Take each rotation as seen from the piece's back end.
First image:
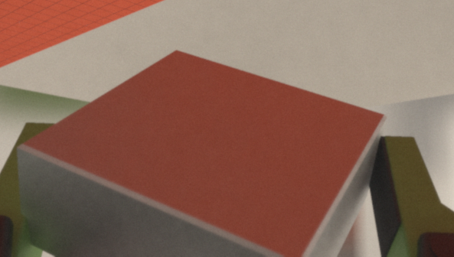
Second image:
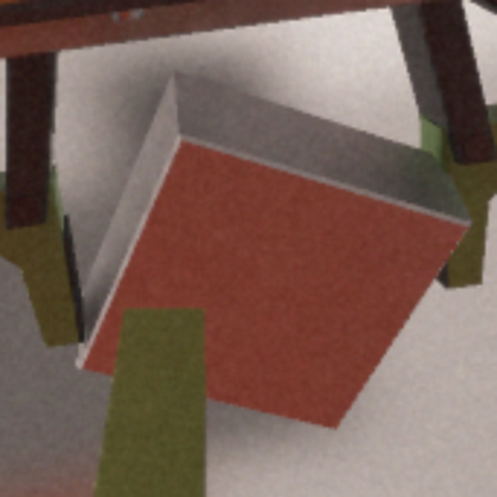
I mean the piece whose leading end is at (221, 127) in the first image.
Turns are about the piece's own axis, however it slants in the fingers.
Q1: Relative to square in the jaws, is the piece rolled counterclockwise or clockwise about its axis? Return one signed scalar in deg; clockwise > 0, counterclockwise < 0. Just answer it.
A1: -26
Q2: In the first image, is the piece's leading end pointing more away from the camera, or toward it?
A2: toward
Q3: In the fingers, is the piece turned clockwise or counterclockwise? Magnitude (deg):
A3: counterclockwise, 26 degrees
